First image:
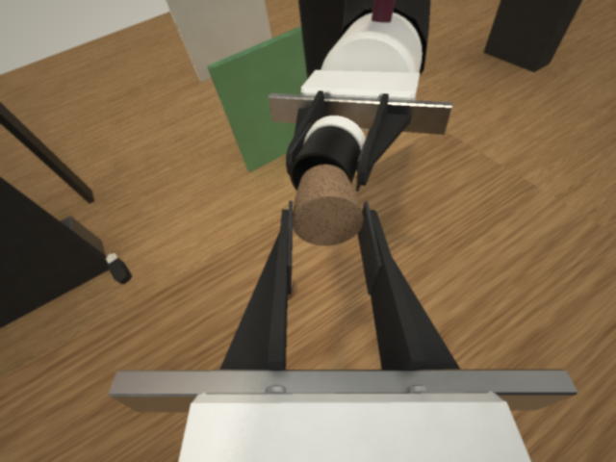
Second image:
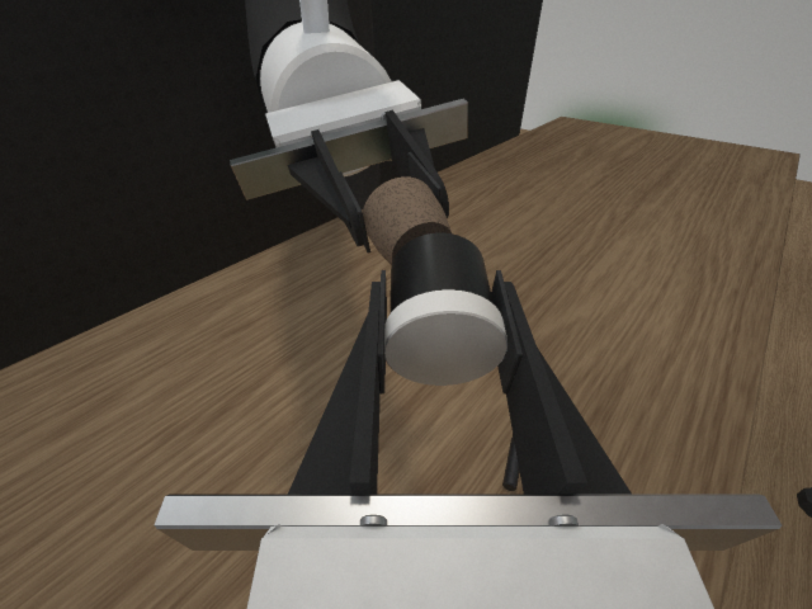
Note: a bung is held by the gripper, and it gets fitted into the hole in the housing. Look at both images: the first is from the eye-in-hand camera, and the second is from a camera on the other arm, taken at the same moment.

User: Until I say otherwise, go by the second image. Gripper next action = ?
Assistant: Swing the bung's rear end 19° right, pivoting on its leading end. Move the bung 4.1 mm right and 3.5 mm away from the camera. Then guide it straight in.
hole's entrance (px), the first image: [319, 180]
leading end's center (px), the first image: [324, 184]
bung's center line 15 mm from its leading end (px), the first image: [326, 207]
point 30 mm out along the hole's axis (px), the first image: [298, 223]
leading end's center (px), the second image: [423, 251]
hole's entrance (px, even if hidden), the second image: [437, 270]
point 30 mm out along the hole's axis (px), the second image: [432, 217]
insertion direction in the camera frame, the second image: [0.00, 0.73, -0.68]
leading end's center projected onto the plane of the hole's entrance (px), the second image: [424, 263]
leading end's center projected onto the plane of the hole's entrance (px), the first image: [327, 176]
